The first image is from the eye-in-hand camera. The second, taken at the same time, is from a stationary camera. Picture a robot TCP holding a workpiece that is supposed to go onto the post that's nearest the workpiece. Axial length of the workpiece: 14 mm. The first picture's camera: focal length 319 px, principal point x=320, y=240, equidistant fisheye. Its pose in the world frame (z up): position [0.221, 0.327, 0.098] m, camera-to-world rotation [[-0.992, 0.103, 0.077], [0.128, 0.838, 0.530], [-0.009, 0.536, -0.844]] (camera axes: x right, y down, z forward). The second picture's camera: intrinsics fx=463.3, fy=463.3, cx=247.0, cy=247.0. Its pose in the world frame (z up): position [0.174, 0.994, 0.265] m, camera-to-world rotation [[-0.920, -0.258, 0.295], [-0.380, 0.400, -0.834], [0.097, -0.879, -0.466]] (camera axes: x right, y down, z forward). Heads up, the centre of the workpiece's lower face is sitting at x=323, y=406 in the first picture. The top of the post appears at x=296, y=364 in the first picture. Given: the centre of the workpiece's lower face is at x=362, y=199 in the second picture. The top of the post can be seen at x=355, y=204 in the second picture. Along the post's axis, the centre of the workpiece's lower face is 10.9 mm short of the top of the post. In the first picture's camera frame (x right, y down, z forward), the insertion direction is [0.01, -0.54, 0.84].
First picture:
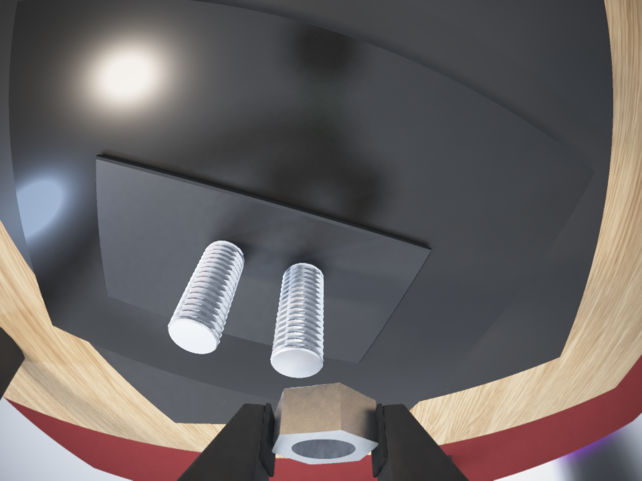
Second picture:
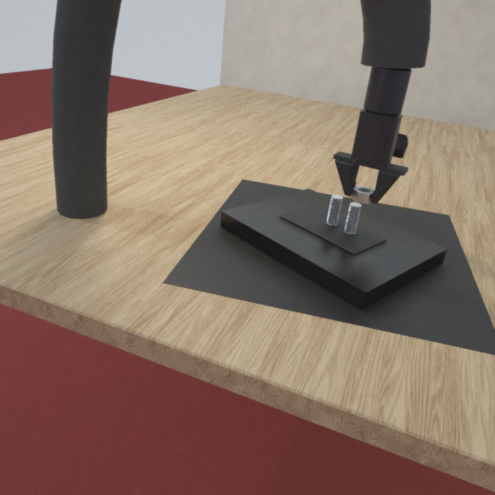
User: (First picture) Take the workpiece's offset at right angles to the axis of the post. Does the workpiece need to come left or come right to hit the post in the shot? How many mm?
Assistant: Left, 8 mm
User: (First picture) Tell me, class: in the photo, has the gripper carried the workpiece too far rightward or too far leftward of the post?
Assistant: It has carried it too far rightward.
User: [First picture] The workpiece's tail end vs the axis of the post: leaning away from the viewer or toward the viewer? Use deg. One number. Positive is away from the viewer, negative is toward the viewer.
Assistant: +1
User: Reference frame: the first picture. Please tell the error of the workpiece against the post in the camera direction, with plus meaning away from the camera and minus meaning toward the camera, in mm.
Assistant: +6 mm
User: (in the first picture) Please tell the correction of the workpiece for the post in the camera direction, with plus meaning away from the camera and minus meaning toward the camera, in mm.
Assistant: -6 mm
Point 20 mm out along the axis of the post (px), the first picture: x=292, y=425
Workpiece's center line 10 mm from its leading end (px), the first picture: x=323, y=438
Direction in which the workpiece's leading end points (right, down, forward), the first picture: [0.01, -0.54, 0.84]
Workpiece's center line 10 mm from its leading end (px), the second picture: x=363, y=192
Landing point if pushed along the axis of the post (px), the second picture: x=360, y=207
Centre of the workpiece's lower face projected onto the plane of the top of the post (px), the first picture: x=324, y=376
